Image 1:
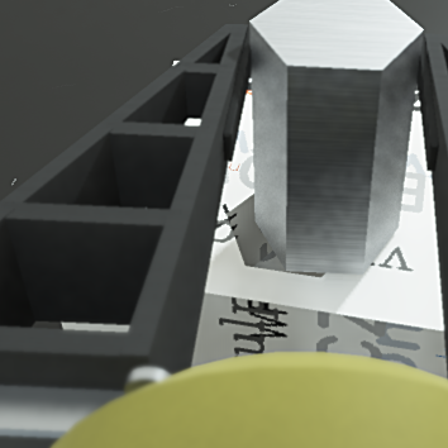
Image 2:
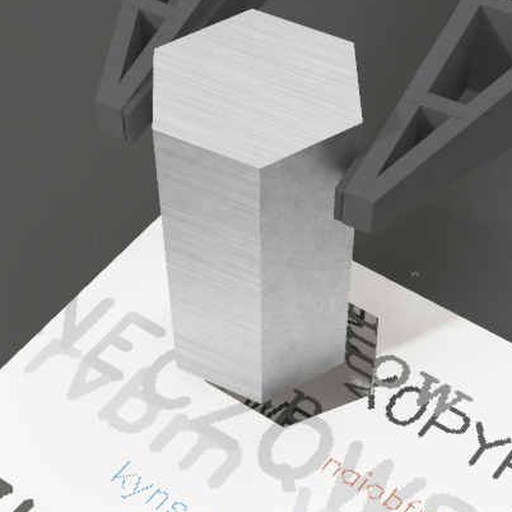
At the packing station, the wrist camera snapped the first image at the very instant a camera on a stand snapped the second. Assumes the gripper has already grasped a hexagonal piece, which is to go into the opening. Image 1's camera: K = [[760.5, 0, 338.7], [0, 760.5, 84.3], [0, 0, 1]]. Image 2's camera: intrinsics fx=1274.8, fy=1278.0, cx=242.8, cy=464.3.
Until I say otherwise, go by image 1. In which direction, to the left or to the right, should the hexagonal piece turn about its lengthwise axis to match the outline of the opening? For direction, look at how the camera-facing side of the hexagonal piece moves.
Left
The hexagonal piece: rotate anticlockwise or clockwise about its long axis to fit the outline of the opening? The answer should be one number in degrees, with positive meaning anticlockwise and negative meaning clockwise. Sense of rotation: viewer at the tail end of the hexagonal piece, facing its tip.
-8
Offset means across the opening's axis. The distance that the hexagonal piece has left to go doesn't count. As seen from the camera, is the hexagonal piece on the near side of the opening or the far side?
near
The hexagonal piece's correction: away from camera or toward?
Away from the camera.
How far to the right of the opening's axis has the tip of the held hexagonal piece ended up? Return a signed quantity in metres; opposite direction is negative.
0.007
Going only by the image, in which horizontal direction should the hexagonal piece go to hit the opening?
Leftward
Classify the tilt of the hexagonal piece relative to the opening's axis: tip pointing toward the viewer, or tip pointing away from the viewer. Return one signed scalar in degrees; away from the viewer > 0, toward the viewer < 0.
0
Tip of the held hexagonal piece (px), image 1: [326, 224]
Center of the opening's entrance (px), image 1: [296, 224]
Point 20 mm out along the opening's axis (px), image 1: [297, 161]
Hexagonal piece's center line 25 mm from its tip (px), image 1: [330, 144]
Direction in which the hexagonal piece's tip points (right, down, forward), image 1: [-0.04, 0.82, 0.58]
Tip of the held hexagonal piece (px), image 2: [258, 327]
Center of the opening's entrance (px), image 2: [292, 349]
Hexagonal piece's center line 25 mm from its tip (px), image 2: [257, 231]
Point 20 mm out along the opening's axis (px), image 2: [294, 275]
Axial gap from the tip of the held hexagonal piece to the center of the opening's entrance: 0.001 m
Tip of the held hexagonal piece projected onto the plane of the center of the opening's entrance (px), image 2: [258, 331]
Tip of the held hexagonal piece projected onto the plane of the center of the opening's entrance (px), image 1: [326, 227]
